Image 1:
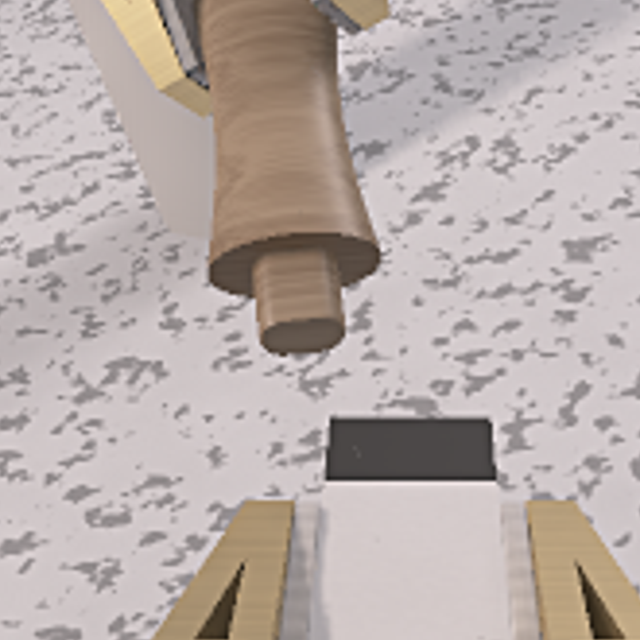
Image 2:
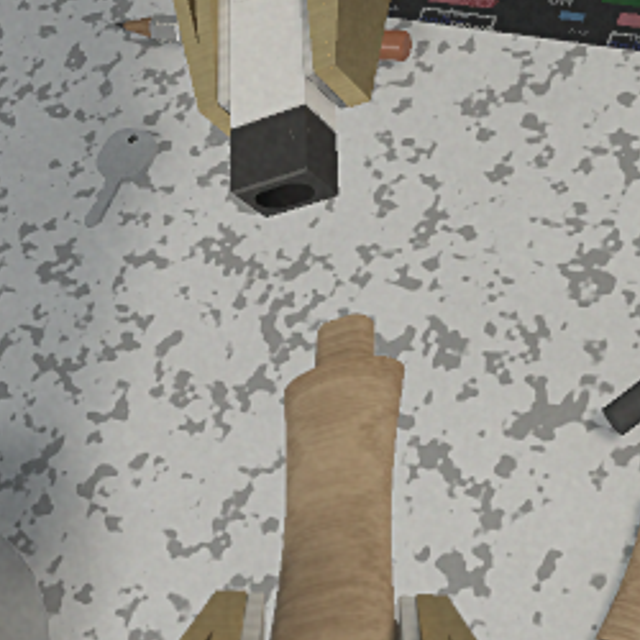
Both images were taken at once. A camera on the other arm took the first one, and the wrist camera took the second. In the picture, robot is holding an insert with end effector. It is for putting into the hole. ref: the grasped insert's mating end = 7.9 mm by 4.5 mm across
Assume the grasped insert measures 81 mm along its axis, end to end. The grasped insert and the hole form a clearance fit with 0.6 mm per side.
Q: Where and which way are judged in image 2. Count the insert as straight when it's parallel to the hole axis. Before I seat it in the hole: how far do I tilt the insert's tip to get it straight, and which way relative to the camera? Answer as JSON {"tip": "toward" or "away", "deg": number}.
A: {"tip": "toward", "deg": 22}
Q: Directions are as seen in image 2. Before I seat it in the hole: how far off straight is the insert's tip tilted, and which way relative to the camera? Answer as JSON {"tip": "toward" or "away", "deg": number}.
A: {"tip": "away", "deg": 22}
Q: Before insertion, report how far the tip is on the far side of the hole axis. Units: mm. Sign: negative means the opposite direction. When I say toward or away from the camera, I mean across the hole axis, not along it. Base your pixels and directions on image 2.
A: -5.8
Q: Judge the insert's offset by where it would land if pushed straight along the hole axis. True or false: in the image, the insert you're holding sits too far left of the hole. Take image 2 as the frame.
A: False
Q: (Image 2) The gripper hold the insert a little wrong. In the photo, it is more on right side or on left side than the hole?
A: Right side
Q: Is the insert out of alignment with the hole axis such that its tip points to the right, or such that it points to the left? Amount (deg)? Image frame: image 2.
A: right, 4 degrees
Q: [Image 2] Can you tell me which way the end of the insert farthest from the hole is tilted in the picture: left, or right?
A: Left
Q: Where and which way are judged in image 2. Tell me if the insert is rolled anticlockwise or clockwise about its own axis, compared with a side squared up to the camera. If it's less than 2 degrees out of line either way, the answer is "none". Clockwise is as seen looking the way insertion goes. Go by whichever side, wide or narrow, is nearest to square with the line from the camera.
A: anticlockwise
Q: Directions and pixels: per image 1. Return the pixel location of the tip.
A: (302, 337)
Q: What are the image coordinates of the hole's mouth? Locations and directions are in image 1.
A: (410, 467)
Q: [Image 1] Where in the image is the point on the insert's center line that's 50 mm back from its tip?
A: (267, 19)
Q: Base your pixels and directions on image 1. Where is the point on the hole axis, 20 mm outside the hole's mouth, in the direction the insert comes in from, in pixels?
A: (410, 361)
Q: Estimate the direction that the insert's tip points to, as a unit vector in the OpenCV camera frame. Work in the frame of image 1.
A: [0.12, 0.63, -0.77]
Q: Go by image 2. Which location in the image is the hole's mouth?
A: (285, 196)
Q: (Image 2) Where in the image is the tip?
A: (346, 328)
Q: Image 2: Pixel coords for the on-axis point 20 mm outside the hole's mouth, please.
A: (287, 327)
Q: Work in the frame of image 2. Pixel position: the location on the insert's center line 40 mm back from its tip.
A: (333, 591)
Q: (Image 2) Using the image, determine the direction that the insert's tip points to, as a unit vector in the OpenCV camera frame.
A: [0.03, -0.75, 0.66]
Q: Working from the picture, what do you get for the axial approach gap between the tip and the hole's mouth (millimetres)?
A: 22.7 mm
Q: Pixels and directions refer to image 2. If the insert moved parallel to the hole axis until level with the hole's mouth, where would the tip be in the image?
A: (340, 174)
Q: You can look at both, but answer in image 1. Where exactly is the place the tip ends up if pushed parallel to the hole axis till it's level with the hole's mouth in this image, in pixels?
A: (286, 453)
